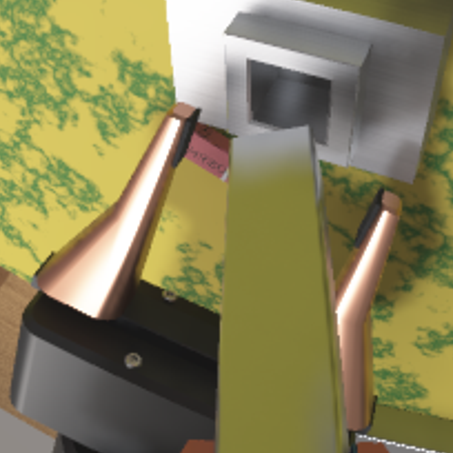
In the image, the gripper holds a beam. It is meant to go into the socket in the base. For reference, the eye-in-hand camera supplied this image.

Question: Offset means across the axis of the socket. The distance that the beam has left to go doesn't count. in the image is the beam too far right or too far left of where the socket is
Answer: too far right

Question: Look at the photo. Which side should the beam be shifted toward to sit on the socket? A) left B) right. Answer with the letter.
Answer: A

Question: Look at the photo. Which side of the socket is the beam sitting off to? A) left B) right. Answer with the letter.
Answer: B

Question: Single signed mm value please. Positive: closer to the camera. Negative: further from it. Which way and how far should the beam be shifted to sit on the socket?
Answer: 4

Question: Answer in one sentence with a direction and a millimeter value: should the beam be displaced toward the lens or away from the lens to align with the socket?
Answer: It should be displaced 4 mm toward the lens.

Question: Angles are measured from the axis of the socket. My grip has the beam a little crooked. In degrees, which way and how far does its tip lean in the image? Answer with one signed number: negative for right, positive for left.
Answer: 17°

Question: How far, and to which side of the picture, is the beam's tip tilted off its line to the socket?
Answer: 17° to the left

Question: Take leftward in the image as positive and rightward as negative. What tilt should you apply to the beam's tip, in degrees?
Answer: -17°

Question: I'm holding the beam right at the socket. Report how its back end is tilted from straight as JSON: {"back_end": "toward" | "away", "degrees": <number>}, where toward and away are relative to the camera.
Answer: {"back_end": "toward", "degrees": 18}

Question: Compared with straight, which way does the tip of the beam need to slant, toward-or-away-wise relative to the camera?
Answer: Toward the camera

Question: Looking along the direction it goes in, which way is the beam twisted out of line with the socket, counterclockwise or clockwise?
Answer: It's twisted 13° counterclockwise out of line.
